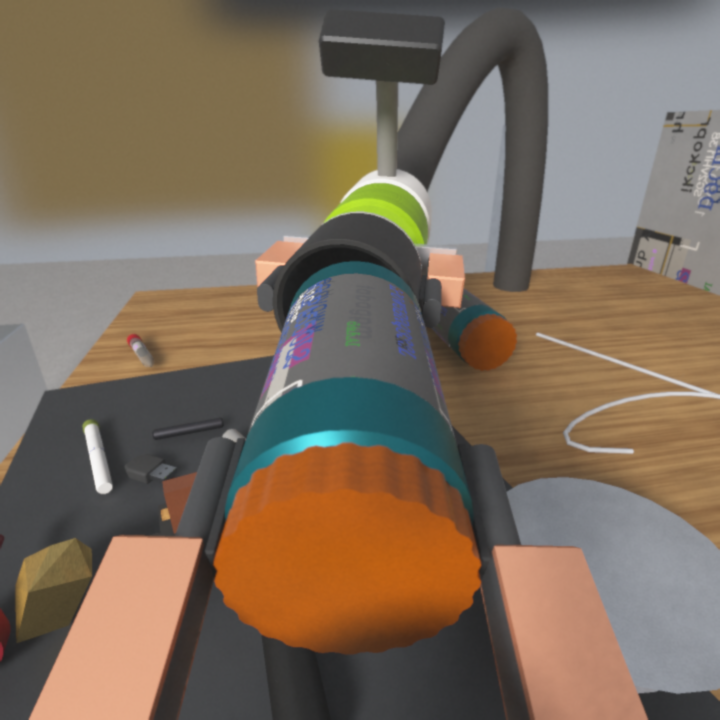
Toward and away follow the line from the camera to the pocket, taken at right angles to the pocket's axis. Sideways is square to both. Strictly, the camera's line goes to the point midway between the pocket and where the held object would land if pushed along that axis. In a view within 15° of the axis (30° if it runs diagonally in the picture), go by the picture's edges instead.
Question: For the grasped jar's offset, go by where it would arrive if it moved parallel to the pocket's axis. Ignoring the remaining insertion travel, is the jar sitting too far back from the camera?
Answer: No.

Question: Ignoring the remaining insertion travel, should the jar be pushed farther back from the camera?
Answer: Yes.

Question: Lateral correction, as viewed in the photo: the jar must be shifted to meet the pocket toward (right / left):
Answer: Left

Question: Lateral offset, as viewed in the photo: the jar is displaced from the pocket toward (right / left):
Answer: Right

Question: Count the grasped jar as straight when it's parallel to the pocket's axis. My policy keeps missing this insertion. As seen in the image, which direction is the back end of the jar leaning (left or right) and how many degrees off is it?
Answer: Right, 8 degrees
